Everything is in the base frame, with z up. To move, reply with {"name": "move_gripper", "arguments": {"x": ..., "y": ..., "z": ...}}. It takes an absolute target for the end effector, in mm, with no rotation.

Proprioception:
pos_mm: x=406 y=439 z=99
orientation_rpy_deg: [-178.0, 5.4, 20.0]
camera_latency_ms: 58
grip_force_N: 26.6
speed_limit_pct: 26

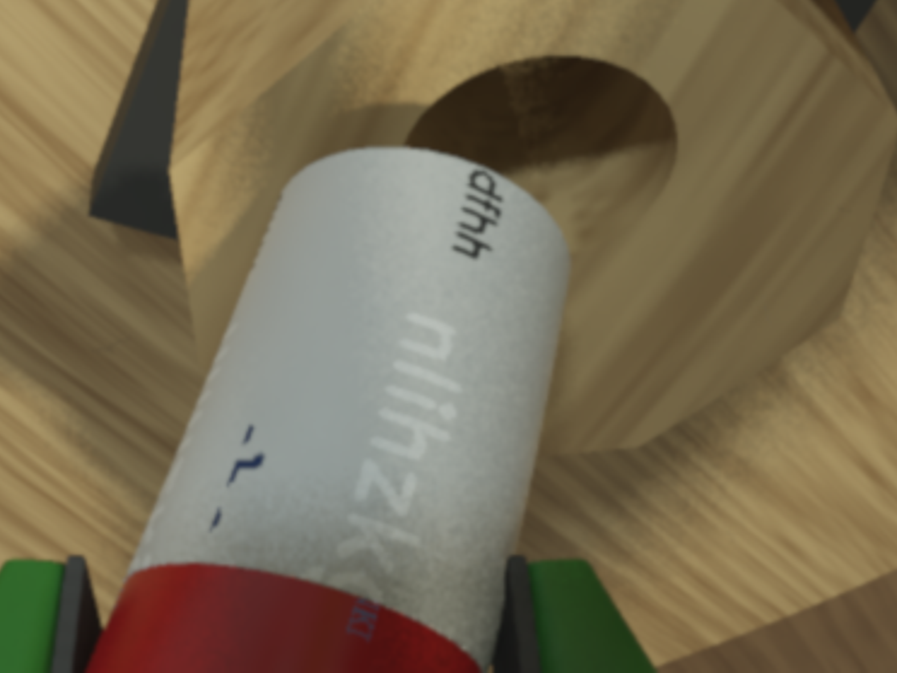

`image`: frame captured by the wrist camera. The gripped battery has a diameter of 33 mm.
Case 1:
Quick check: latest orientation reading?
[-178.0, 5.4, 20.0]
